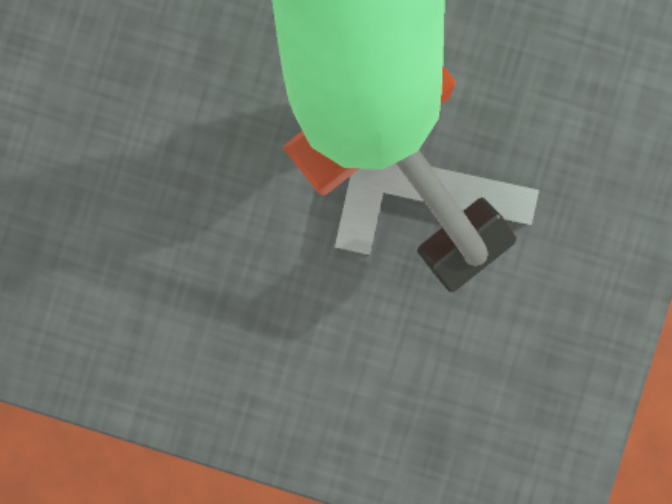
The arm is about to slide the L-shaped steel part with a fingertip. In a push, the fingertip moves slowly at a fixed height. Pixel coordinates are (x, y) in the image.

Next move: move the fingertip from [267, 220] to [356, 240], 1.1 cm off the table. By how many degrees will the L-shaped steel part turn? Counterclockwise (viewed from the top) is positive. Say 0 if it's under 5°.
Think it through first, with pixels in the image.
In the image, it goes mostly right.
The center of mass is at [421, 196].
The push's line passes below the center of mass.
Pushing right, below the center of mass, turns it counterclockwise.
Answer: 9
